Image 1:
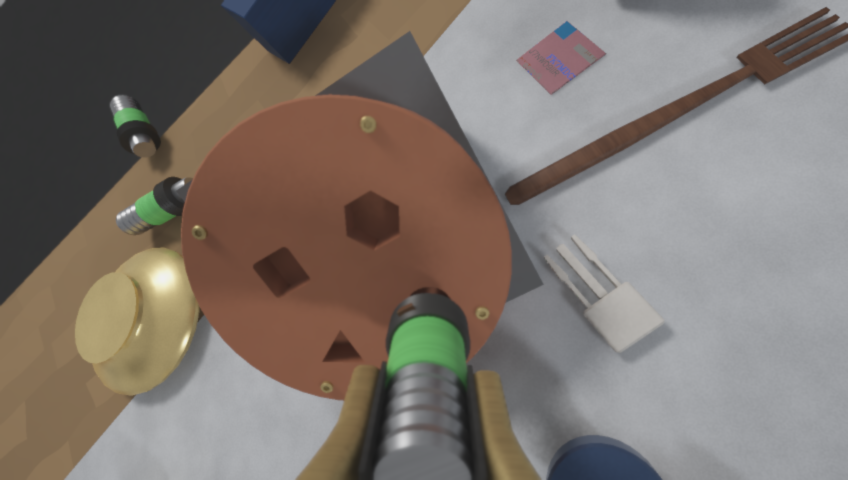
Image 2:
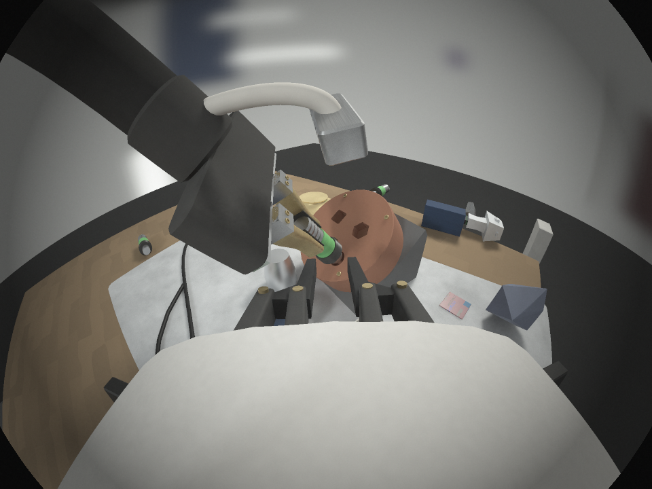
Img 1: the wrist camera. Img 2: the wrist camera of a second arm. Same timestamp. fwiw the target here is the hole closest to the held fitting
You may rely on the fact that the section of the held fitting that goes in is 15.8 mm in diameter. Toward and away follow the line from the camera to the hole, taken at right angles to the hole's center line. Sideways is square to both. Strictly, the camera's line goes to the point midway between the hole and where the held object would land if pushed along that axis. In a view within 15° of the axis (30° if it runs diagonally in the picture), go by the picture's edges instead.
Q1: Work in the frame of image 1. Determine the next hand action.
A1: It's lined up and straight, so guide it straight in.
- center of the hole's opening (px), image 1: (429, 308)
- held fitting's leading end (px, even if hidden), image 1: (429, 310)
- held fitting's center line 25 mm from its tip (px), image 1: (427, 352)
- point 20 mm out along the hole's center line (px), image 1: (428, 339)
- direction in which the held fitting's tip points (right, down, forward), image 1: [0.04, -0.33, 0.94]
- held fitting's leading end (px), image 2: (336, 257)
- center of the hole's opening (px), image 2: (336, 258)
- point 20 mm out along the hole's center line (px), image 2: (327, 250)
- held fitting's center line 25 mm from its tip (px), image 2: (324, 246)
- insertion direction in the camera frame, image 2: [0.52, 0.46, 0.72]
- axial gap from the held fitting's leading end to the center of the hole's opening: 2 mm
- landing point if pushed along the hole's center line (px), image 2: (337, 257)
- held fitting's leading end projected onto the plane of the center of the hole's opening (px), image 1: (429, 307)
